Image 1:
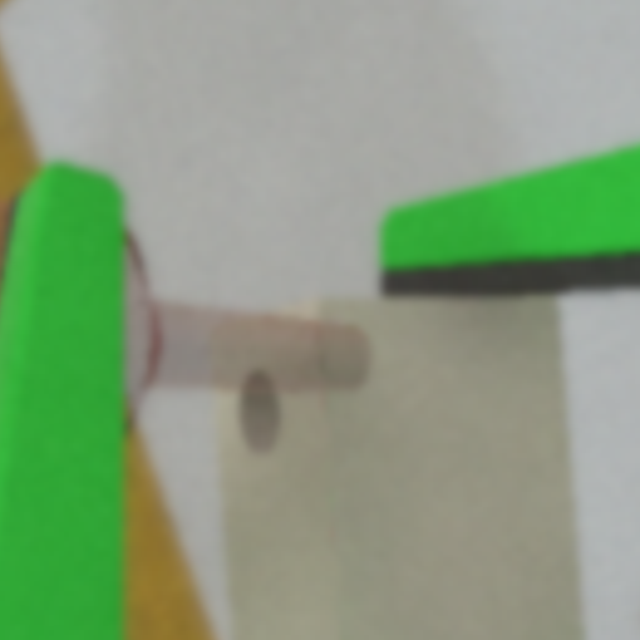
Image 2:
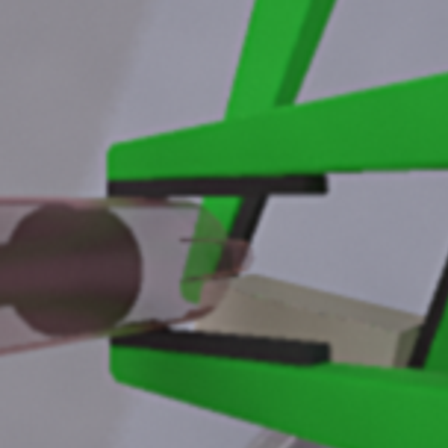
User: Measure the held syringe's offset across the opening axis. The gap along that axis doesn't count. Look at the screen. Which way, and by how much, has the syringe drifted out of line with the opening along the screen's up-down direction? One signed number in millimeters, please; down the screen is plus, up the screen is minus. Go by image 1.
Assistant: -3.4 mm
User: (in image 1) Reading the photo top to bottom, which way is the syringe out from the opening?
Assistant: Toward the top
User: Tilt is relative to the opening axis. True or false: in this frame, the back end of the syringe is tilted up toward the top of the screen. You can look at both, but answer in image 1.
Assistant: True
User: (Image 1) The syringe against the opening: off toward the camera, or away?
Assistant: toward the camera
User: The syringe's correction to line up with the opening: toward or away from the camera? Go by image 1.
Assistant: Away
